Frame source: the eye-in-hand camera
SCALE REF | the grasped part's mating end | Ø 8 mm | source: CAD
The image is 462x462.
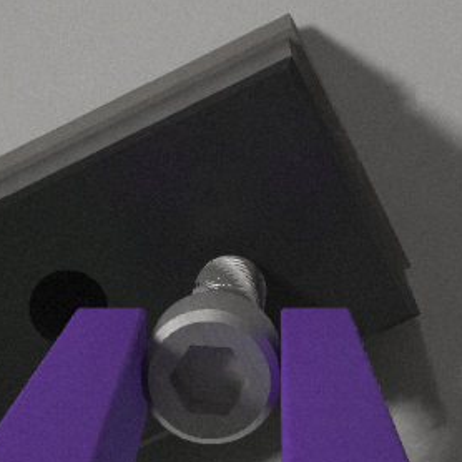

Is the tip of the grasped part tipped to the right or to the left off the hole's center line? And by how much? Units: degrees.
2 degrees right
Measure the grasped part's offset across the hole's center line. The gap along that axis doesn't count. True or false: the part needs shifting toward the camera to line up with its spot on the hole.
False
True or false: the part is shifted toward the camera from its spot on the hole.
True
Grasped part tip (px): (231, 288)
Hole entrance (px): (68, 308)
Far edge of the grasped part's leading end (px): (221, 321)
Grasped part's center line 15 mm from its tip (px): (220, 335)
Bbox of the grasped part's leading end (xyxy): [196, 254, 266, 322]
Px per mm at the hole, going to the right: 9.1
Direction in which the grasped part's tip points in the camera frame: [0.04, -0.13, 0.99]
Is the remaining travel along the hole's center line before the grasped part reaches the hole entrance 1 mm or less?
Yes
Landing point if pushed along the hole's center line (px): (231, 288)
